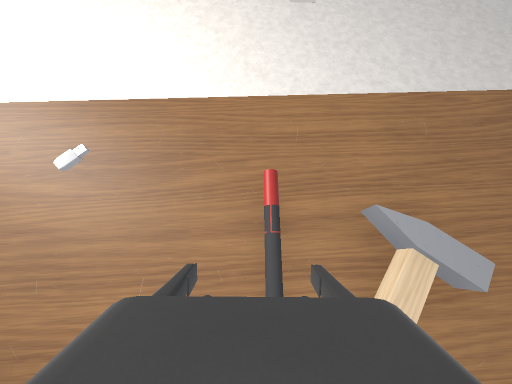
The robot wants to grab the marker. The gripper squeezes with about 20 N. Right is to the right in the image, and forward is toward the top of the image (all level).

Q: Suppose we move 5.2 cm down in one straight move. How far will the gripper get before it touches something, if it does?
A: All the way
